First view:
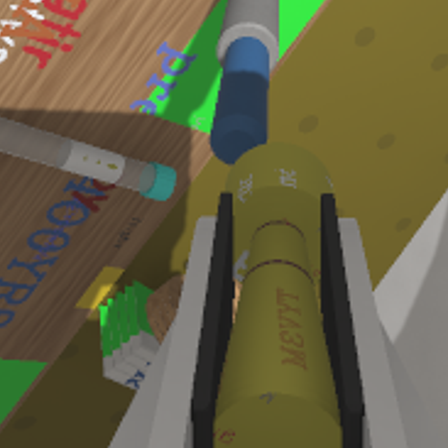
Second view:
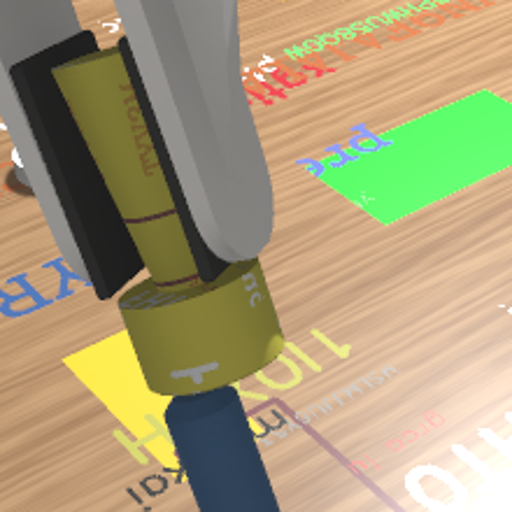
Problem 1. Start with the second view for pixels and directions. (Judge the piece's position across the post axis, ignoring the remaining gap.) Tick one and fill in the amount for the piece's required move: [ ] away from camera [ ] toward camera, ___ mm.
Away from camera, 6 mm
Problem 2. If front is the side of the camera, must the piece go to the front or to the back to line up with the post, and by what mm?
To the back, 6 mm.
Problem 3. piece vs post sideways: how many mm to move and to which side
3 mm, left
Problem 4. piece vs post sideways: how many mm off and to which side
3 mm, right
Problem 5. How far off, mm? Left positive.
-3 mm
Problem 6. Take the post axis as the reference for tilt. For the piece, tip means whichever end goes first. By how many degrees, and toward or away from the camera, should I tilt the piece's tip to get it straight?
2.6 degrees, away from the camera.
